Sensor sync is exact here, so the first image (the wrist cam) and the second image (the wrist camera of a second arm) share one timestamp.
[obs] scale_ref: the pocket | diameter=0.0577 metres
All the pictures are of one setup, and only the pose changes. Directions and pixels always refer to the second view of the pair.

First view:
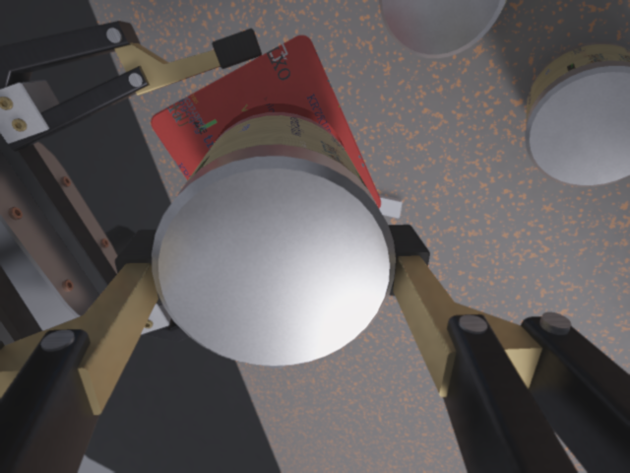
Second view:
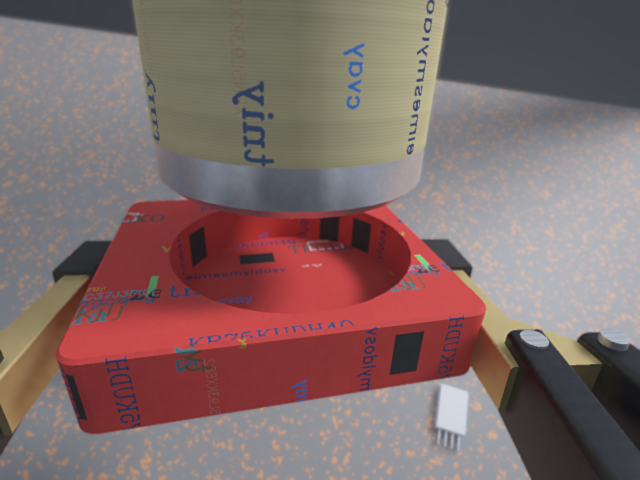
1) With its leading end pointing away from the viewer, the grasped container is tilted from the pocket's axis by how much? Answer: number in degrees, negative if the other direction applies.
0

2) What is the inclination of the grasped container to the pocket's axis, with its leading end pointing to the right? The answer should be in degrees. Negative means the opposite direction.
0

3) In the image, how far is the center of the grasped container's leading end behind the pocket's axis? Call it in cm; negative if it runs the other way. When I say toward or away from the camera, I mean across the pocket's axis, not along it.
+0.01
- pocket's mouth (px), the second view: (292, 242)
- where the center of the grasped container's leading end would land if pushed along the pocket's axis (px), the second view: (291, 241)

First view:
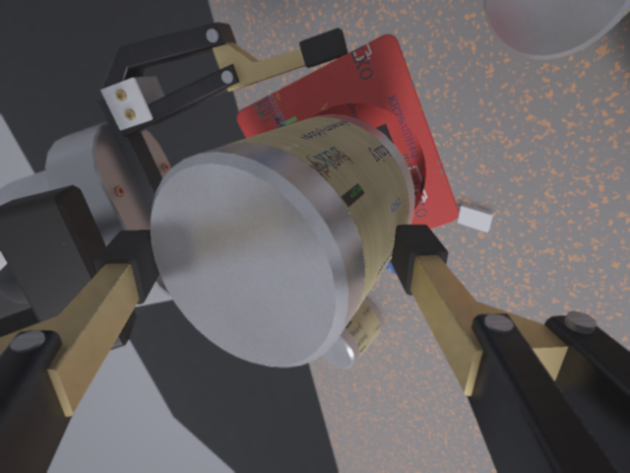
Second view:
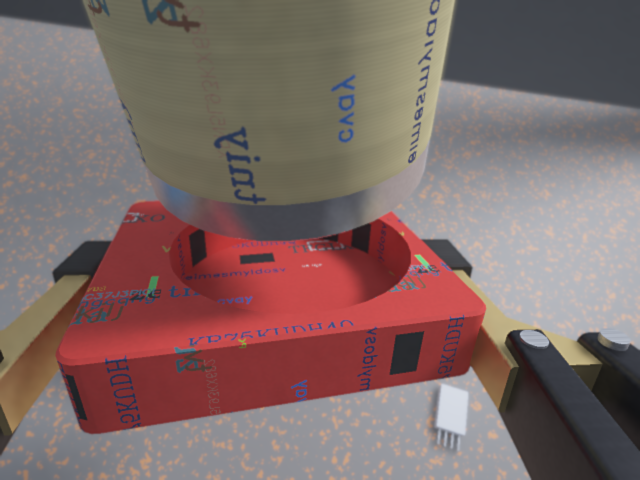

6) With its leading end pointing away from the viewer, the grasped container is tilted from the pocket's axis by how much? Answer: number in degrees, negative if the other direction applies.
+15

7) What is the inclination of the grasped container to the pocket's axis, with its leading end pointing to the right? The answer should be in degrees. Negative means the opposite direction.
+5

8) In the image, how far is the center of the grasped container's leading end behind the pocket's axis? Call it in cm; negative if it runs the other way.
-0.33
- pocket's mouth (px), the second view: (292, 242)
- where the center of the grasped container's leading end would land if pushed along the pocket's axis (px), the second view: (289, 248)

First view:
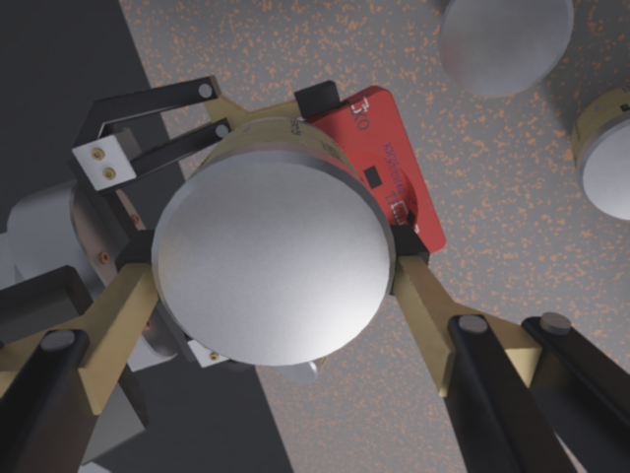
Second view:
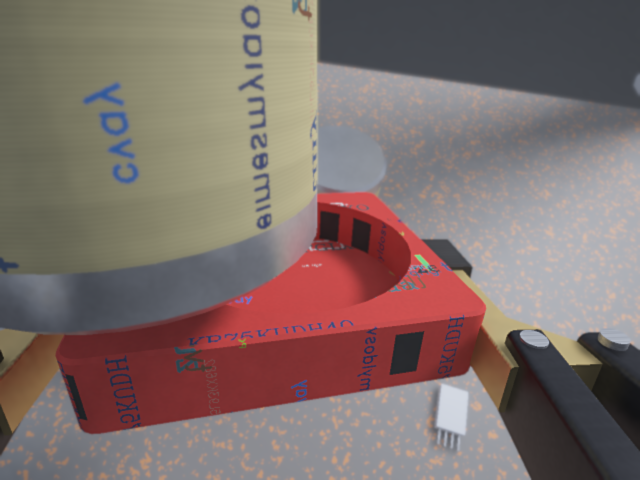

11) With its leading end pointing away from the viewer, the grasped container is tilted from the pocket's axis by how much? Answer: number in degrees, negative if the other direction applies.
-1

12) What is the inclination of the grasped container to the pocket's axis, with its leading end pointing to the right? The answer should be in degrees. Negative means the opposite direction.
+2

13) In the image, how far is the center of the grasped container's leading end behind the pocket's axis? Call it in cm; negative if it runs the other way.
-2.01
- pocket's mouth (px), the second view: (292, 242)
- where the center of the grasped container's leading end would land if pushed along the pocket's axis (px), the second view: (165, 298)

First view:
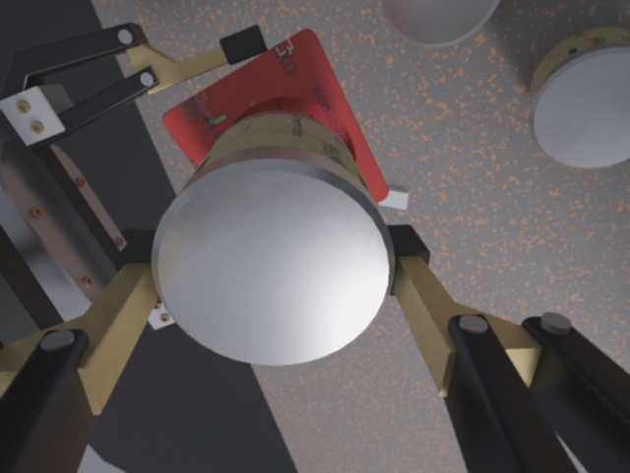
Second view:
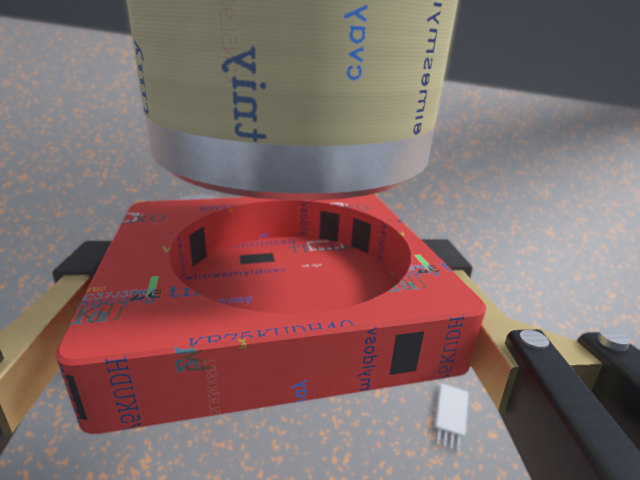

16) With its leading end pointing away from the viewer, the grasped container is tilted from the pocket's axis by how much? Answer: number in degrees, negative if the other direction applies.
+1

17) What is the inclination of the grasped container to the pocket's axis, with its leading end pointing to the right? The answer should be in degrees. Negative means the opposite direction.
-1

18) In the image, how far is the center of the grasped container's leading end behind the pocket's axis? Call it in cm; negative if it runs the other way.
-0.29
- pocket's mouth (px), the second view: (292, 242)
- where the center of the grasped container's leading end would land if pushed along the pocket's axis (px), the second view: (291, 247)
